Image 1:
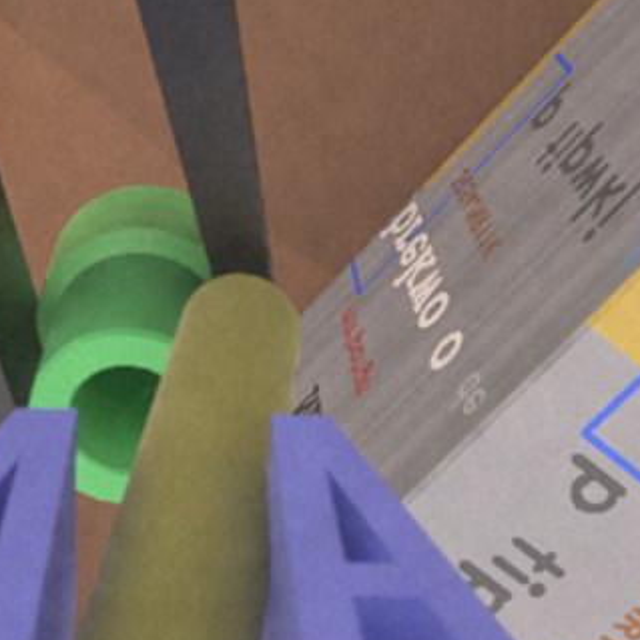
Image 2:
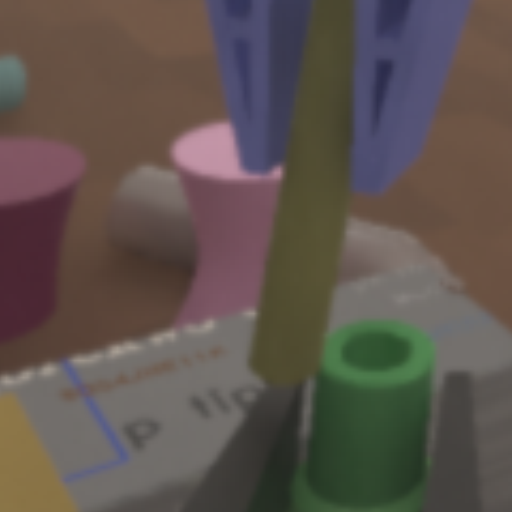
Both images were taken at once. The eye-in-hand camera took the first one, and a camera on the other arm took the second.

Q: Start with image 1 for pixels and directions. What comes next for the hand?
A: Swing the held rod's tail end 6 degrees right, pivoting on its tip. Shift the held rod 7.6 mm left and 8.2 mm farther from the camera. Then push it straight in.

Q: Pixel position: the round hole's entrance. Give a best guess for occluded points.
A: (126, 420)

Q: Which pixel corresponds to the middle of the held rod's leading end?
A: (242, 325)

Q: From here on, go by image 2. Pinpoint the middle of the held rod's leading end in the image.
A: (283, 368)

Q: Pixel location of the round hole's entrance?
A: (376, 349)

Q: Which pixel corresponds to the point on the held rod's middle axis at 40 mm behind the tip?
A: (345, 31)

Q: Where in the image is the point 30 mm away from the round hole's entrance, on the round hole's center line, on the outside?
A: (398, 102)

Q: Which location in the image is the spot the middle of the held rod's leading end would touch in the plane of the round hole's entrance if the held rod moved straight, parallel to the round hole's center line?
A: (283, 372)

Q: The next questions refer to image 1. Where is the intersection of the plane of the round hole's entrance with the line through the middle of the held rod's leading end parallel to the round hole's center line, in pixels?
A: (242, 322)

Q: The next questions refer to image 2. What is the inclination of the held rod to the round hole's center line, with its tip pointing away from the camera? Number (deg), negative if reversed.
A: 3

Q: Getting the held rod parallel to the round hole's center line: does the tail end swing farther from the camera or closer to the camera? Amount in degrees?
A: Farther, 3 degrees
